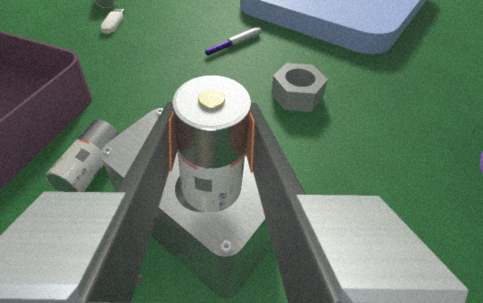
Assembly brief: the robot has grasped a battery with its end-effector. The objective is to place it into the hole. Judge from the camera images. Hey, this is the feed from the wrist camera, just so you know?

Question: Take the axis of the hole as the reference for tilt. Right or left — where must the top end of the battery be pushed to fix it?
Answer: It must be pushed to the left.

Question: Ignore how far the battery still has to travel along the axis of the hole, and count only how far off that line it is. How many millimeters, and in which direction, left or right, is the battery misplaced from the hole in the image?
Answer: 4.2 mm, right

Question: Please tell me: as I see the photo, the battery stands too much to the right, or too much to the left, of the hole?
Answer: Too much to the right

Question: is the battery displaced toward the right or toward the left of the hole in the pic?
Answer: toward the right

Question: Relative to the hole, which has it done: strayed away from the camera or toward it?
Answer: toward
